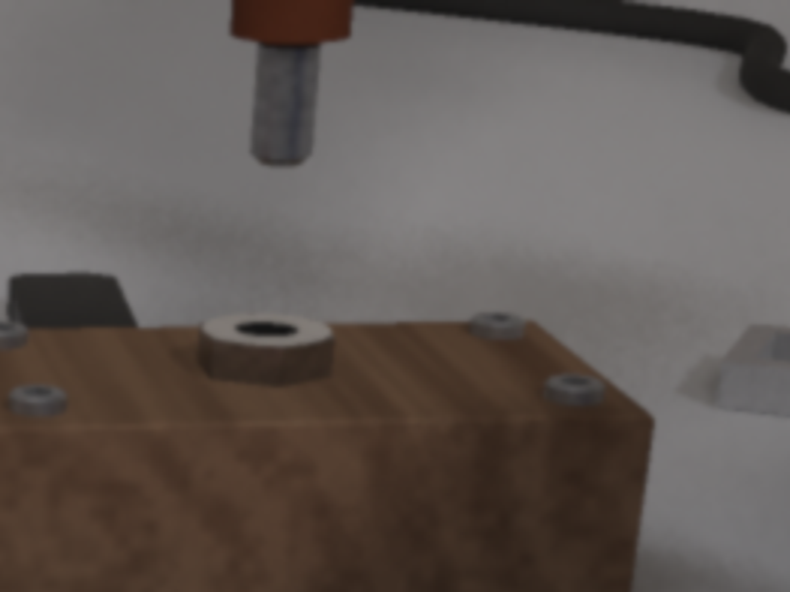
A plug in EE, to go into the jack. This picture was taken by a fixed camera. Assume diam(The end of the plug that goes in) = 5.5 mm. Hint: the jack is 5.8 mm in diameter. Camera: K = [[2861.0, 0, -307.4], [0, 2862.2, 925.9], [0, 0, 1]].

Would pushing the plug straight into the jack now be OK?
Yes. It's lined up and straight, so slide it straight in.
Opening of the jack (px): (266, 329)
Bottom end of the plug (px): (280, 162)
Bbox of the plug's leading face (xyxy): [258, 158, 302, 166]
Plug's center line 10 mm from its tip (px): (289, 46)
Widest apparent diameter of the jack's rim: 65 px
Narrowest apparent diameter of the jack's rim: 16 px
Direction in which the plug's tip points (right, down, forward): [0.01, 0.90, 0.43]
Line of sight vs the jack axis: 76°
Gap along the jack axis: 15 mm
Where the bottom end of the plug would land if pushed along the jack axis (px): (267, 329)
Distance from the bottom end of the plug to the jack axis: 0 mm
